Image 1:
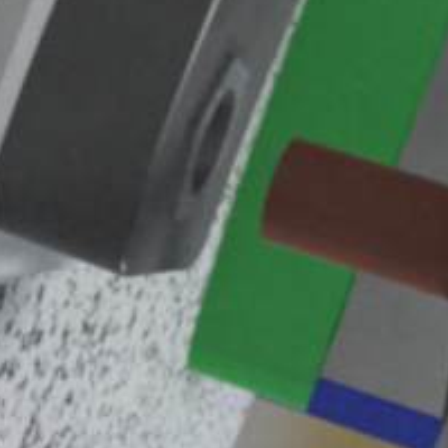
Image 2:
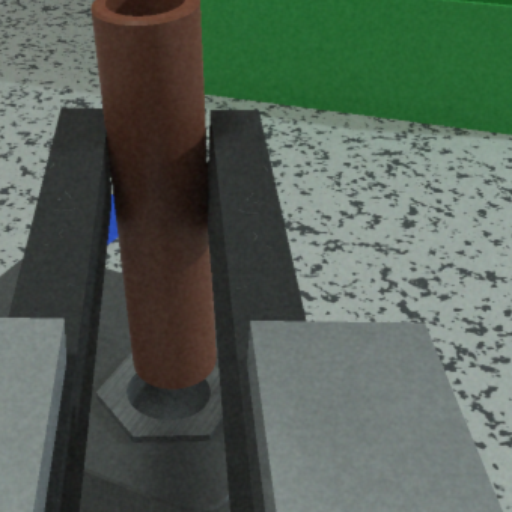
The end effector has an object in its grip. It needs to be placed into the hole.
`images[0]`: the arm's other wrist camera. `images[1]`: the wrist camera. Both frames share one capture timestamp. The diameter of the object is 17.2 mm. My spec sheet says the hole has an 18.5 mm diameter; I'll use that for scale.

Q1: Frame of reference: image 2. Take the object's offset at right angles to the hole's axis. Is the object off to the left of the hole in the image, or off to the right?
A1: It's off to the right.
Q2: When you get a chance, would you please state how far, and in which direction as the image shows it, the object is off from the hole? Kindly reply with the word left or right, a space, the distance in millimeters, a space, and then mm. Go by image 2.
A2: right 1.1 mm
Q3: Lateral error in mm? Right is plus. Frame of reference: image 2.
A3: 1.1 mm
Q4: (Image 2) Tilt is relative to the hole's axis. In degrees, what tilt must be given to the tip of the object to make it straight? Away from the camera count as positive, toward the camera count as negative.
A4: -5°
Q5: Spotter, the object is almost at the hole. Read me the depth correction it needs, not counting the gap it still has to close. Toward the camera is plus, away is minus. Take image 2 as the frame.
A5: -5.9 mm
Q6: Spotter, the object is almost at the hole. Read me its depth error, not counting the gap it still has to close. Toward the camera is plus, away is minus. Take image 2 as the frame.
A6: +5.9 mm
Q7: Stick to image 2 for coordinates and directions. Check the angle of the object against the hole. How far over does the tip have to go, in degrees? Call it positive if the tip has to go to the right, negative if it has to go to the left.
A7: -4°
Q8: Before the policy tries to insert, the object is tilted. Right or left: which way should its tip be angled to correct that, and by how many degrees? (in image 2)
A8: Left, 4 degrees
